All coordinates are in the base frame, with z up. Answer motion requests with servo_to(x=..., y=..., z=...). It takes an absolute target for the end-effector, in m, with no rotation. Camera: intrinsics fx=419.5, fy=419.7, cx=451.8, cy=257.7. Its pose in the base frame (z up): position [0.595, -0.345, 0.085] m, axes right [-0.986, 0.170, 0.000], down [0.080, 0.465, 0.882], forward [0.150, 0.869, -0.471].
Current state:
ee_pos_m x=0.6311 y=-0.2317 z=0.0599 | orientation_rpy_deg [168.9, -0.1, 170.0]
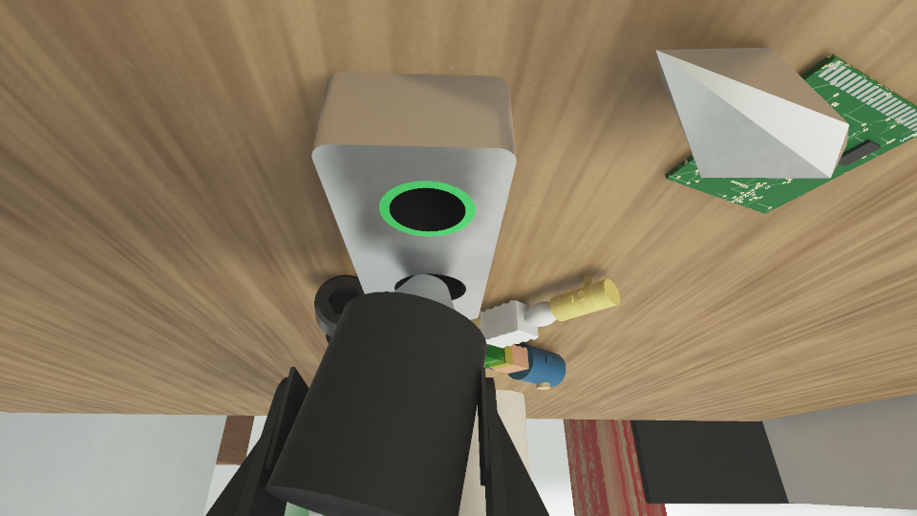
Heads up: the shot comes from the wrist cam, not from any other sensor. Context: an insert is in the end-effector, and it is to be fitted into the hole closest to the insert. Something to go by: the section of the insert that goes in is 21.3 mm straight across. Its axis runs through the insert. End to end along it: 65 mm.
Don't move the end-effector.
servo_to(x=0.6311, y=-0.2317, z=0.0599)
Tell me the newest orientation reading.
[168.9, -0.1, 170.0]
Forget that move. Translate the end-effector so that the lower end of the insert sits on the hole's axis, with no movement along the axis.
servo_to(x=0.6320, y=-0.2252, z=0.0599)
